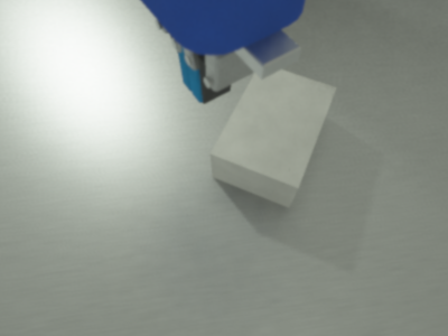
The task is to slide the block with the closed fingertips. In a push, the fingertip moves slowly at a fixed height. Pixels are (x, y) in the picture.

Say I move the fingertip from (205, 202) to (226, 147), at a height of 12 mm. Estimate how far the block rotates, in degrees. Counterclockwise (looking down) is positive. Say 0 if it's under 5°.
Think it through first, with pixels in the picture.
In the picture, it goes mostly up.
The center of mass is at (274, 132). Projected to the push's height, it's at (273, 136).
The push's line passes left of the center of mass.
Pushing up, left of the center of mass, turns it clockwise.
Answer: -27
